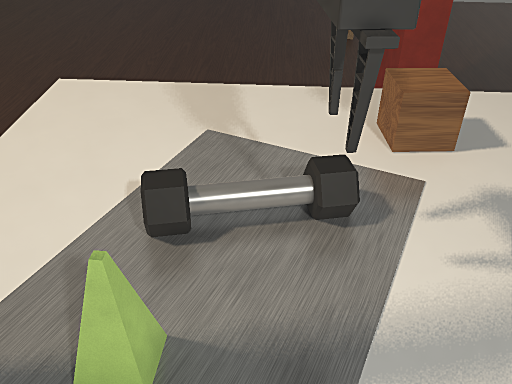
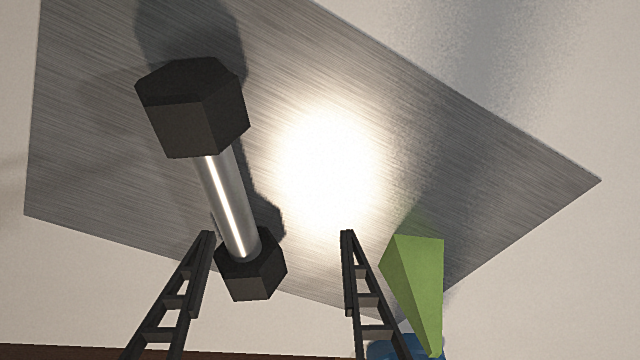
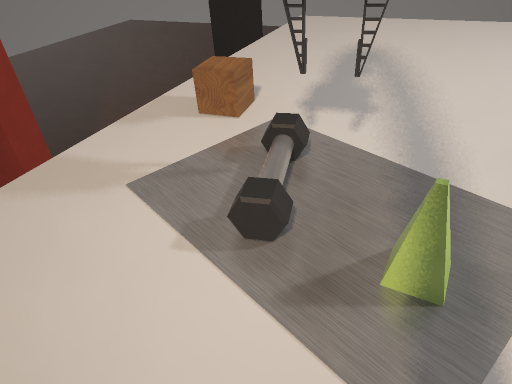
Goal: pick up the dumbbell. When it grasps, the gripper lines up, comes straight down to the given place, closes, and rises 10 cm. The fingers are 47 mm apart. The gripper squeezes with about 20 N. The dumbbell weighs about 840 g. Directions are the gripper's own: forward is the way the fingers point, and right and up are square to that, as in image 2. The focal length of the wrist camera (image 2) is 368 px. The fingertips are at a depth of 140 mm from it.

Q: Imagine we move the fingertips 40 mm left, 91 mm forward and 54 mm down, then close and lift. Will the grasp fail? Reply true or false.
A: false

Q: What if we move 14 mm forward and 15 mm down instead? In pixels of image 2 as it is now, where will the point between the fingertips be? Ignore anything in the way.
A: (283, 232)

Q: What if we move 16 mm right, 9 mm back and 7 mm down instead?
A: (319, 264)
